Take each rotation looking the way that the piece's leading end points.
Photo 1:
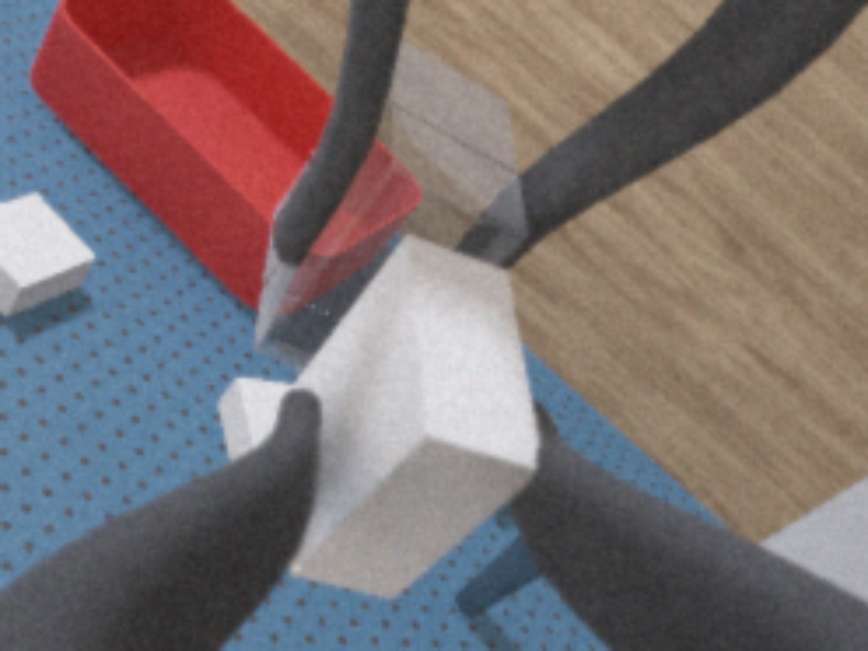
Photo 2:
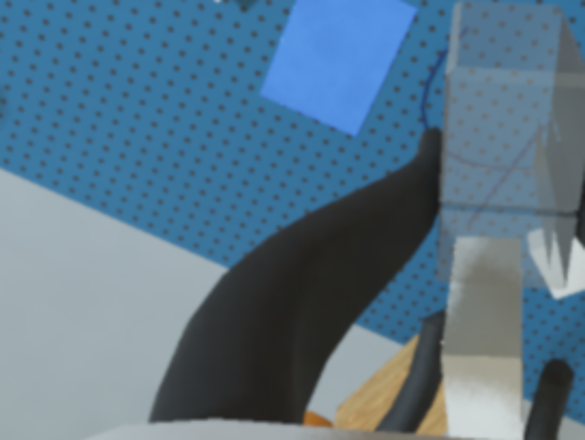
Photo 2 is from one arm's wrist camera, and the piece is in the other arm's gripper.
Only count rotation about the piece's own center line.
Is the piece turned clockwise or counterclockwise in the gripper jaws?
Clockwise

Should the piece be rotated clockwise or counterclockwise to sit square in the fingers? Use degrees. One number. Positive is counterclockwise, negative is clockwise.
25

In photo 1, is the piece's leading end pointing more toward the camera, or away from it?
Away
